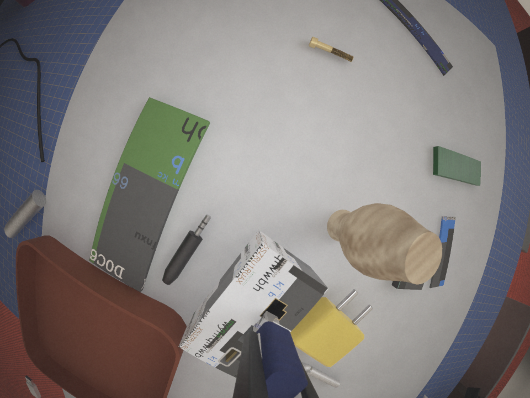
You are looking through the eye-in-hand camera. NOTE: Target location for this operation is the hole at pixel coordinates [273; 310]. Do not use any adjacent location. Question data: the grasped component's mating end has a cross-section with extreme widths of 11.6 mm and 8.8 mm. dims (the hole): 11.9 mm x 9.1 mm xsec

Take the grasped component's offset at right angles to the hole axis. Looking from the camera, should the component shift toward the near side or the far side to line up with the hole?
Near side

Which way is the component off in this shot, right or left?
It's off to the left.
